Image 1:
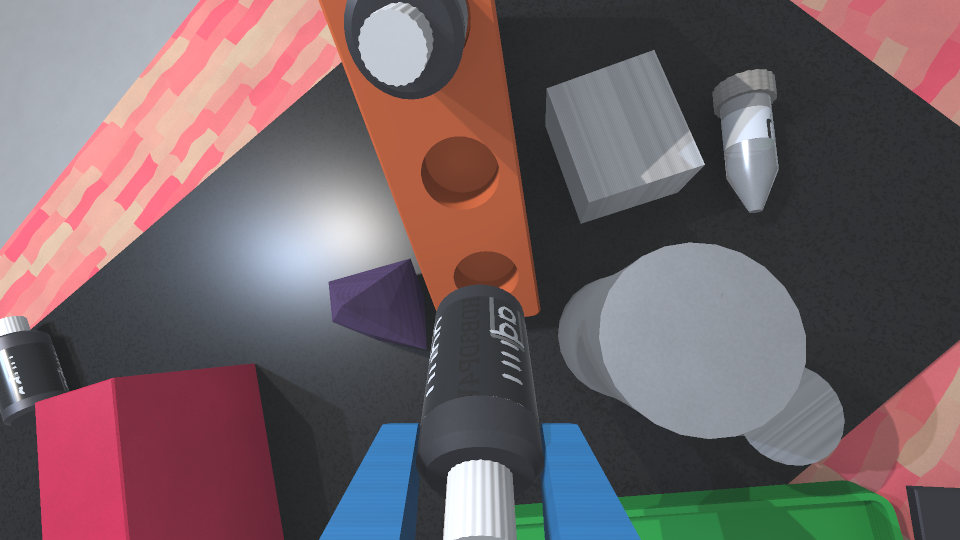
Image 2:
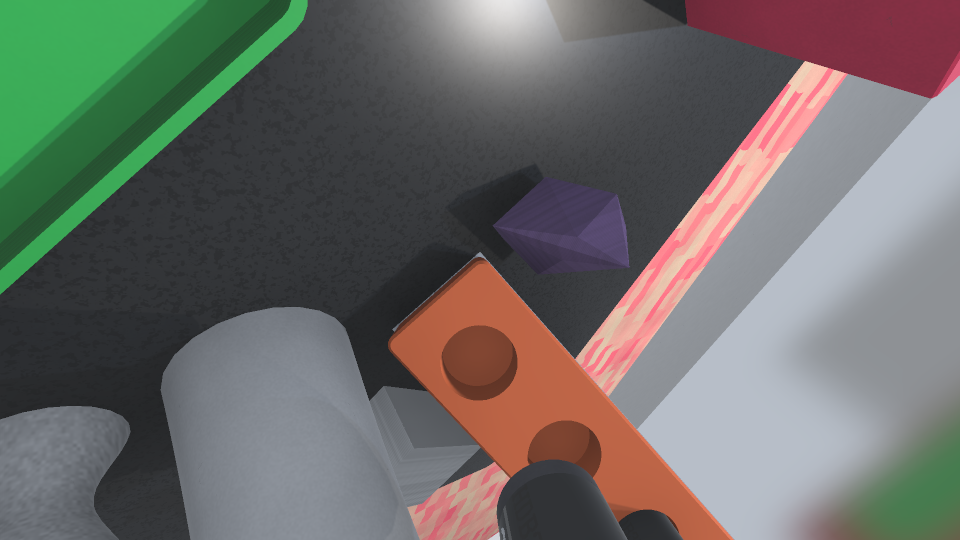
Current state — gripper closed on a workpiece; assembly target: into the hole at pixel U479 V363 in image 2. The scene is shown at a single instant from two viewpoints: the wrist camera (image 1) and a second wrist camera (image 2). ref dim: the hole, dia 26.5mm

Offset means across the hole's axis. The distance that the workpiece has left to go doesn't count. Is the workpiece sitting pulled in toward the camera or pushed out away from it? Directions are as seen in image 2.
Pushed out away from the camera, 21.7 mm.
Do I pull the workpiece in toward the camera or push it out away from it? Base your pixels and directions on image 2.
Pull it in toward the camera, 21.7 mm.
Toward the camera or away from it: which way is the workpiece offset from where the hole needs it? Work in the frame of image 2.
Away
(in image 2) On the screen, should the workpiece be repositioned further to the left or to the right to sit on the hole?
It should be repositioned further to the left.
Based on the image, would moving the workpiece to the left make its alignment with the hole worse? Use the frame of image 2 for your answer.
No
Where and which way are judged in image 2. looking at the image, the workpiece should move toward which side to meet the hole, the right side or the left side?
the left side
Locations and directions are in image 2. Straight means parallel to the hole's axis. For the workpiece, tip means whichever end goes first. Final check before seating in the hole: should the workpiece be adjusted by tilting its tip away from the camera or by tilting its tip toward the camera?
It should be adjusted by tilting its tip 3° away from the camera.
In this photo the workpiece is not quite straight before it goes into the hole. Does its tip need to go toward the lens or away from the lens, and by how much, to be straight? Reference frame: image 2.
Away from the lens, 3°
